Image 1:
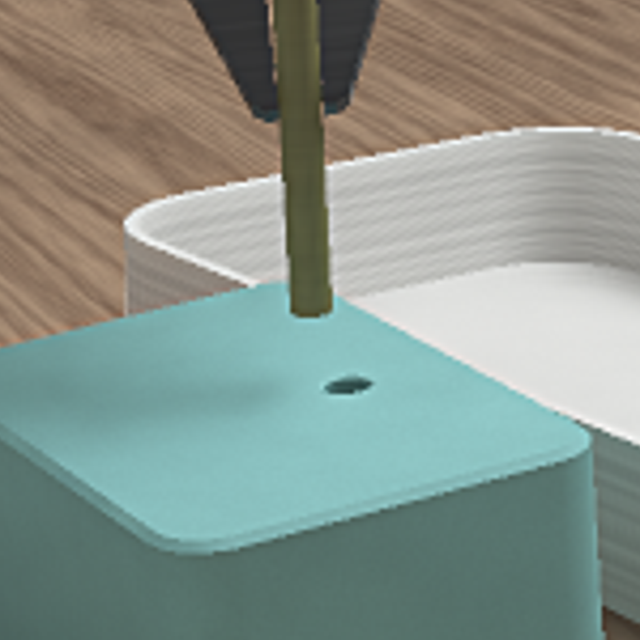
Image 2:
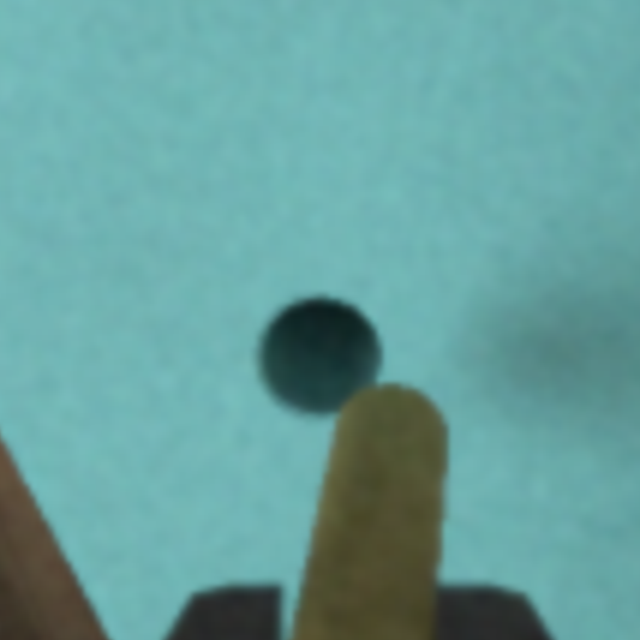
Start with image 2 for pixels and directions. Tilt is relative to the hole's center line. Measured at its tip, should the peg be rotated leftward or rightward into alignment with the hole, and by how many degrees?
Leftward, 1.7°

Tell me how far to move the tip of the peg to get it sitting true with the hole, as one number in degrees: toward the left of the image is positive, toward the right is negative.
1.7°

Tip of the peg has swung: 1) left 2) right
2

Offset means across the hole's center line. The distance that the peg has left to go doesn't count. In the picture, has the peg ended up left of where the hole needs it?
No

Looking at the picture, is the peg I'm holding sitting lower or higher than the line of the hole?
lower

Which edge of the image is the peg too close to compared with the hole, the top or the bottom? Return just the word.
bottom

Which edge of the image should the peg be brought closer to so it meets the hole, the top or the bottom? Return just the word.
top
